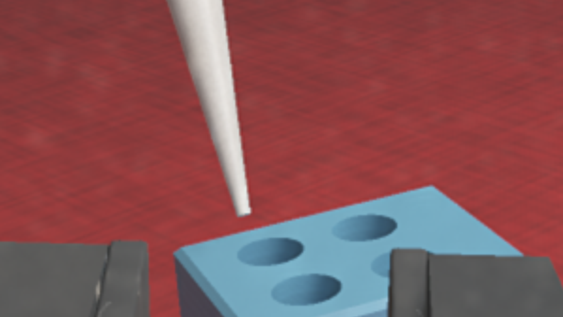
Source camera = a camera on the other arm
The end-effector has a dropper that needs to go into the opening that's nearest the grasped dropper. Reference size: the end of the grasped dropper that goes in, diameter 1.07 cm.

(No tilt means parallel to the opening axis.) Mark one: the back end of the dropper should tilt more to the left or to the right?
right
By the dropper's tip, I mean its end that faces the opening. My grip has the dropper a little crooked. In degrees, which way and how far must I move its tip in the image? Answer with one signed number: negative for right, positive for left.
7°
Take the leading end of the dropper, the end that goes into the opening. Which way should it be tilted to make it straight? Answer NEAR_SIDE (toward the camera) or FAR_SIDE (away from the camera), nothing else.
FAR_SIDE
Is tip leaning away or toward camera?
toward
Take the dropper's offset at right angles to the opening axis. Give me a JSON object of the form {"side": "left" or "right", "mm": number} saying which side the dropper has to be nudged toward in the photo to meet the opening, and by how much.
{"side": "right", "mm": 4}
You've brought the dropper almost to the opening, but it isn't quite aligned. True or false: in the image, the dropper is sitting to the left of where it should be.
True
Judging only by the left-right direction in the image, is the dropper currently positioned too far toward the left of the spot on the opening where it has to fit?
Yes
